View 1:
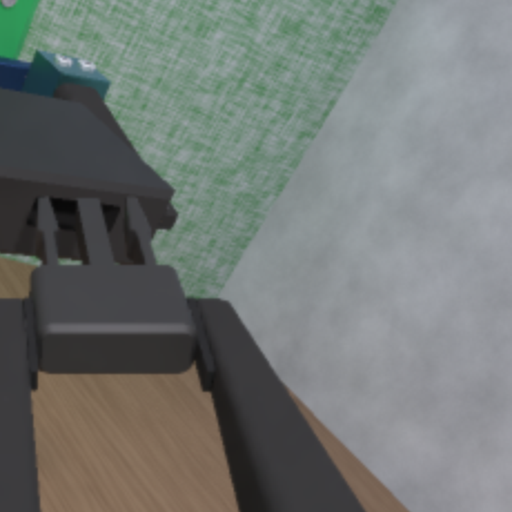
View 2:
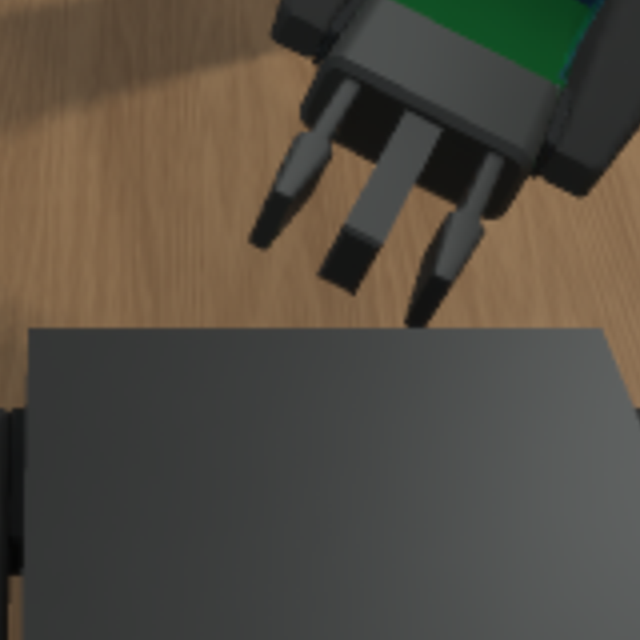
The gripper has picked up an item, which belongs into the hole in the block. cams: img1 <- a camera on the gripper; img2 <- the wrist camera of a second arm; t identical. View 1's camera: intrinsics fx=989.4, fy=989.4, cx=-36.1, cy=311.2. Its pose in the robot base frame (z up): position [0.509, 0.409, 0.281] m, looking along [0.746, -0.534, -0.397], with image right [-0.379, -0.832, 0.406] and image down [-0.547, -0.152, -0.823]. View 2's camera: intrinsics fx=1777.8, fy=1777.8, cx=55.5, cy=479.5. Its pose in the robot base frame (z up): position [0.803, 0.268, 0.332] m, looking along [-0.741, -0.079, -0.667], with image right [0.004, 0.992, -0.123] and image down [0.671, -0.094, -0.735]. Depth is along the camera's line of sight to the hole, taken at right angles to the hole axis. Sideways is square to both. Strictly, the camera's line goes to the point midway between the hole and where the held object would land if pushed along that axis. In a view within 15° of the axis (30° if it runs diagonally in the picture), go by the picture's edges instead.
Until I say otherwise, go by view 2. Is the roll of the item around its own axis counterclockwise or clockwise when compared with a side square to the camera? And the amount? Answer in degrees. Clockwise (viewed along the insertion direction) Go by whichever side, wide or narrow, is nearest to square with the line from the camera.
Counterclockwise, 1 degree

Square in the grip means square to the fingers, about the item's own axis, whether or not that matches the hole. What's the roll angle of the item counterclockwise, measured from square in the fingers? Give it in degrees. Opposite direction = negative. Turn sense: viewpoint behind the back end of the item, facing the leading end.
0

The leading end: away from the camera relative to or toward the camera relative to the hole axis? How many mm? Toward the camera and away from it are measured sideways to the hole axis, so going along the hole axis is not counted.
Toward, 5.1 mm

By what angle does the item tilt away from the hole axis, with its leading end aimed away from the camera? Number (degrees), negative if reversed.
-8

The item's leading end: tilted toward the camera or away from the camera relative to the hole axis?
Toward

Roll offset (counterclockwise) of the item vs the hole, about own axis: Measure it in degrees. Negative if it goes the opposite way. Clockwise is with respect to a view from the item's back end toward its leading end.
+19

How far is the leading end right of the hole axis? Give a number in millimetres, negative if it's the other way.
+7.9

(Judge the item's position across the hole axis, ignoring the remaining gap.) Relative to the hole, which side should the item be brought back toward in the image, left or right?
Left
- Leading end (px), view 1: [86, 212]
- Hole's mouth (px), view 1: [74, 215]
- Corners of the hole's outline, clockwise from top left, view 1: [36, 195], [122, 206], [109, 234], [24, 225]
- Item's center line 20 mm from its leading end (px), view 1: [97, 263]
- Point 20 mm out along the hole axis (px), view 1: [118, 265]
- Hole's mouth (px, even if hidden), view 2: [288, 390]
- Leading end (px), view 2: [348, 262]
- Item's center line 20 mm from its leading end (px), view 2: [395, 173]
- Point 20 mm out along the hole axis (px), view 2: [269, 274]
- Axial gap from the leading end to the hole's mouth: 11.8 mm
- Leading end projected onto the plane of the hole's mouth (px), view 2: [363, 331]
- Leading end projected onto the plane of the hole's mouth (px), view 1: [61, 184]
